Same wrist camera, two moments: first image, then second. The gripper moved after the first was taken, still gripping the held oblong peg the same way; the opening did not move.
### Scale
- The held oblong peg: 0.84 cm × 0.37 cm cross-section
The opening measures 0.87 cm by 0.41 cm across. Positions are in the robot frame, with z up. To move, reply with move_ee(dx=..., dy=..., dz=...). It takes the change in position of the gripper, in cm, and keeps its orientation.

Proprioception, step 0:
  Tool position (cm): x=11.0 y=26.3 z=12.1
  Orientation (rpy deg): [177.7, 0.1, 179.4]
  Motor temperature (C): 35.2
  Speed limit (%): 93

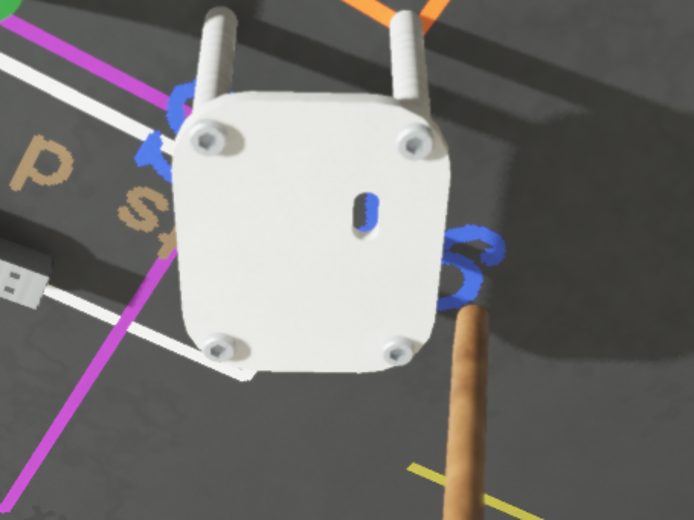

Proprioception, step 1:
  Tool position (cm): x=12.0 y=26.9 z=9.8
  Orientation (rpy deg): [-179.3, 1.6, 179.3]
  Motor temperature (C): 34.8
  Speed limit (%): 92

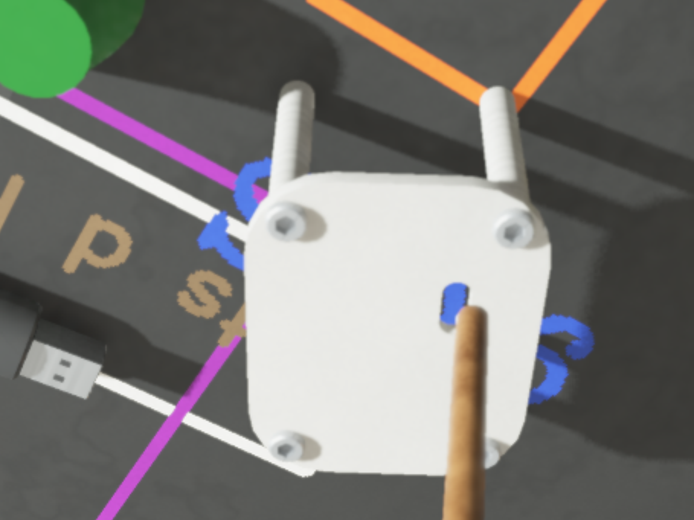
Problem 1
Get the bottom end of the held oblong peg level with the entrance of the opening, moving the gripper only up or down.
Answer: move_ee(dx=0.0, dy=0.0, dz=-1.8)

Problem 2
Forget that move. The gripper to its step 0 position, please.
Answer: move_ee(dx=-1.0, dy=-0.6, dz=2.3)
